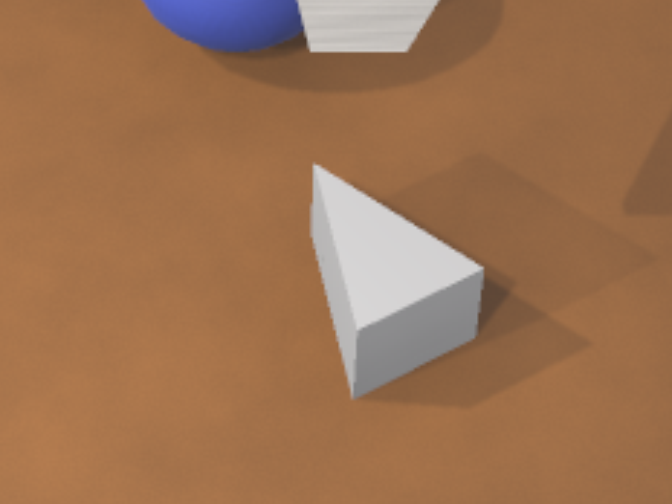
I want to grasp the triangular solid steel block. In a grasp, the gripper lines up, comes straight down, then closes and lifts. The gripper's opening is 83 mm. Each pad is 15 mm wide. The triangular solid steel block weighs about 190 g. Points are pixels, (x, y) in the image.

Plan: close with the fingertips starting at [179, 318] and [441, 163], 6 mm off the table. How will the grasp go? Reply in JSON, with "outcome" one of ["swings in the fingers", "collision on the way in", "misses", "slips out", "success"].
{"outcome": "success"}
